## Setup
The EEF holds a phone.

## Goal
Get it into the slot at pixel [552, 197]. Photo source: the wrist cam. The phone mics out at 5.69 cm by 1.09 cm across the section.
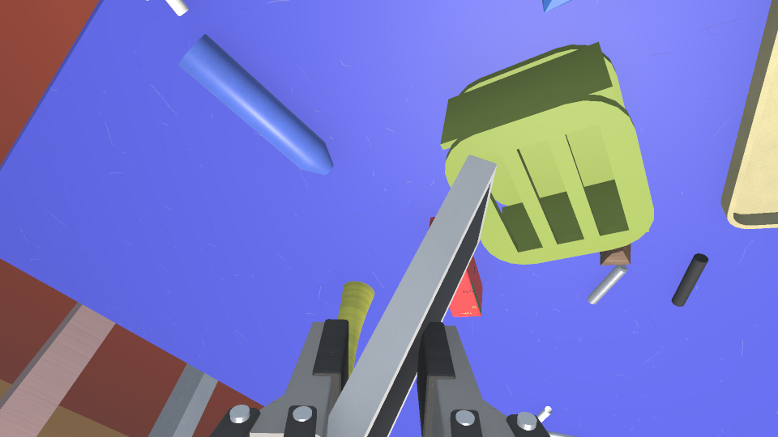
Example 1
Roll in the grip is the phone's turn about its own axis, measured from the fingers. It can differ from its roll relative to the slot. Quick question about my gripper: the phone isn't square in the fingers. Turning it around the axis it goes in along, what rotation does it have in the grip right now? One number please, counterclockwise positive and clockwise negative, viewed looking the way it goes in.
5°
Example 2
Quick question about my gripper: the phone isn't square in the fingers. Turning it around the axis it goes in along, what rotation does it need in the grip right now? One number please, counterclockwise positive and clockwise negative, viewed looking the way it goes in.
-5°
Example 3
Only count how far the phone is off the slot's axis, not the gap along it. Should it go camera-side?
No.
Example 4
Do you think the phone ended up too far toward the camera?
Yes
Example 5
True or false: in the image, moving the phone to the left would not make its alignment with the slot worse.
False
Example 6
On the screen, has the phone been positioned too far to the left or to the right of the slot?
It has been positioned too far to the left.
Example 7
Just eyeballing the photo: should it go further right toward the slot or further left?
It should go further right.
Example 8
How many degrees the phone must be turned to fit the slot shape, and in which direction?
30° counterclockwise
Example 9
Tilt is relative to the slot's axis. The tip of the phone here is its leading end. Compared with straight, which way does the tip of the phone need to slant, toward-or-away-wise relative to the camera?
Away from the camera
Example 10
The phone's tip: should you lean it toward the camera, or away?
away
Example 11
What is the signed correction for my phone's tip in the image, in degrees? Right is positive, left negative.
-19°
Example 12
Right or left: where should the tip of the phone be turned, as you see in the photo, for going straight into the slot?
left
